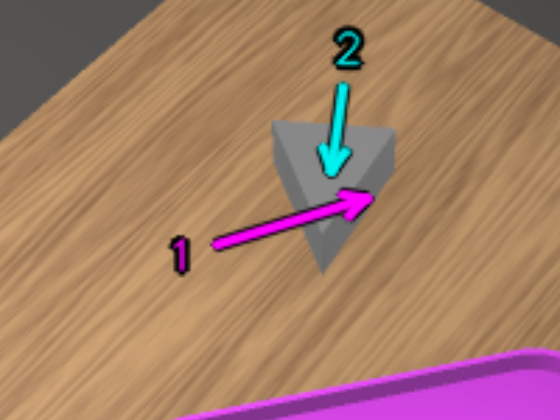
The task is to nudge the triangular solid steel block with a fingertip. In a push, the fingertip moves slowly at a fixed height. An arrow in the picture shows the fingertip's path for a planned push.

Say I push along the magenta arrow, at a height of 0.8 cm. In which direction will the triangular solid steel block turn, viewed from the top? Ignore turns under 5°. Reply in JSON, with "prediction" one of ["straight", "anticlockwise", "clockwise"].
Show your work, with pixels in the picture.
The push goes from (216, 244) to (366, 198).
In the picture, it goes mostly right.
The center of mass is at (330, 181). Projected to the push's height, it's at (330, 191).
The push's line passes below the center of mass.
Pushing right, below the center of mass, turns it counterclockwise.
Answer: {"prediction": "anticlockwise"}
